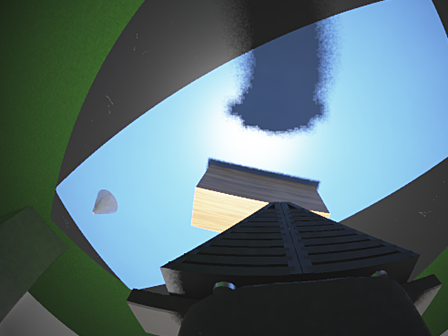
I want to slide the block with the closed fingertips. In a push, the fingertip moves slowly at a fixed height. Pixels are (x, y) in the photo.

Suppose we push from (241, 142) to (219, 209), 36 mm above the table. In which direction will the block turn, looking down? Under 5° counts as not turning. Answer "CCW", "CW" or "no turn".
CCW
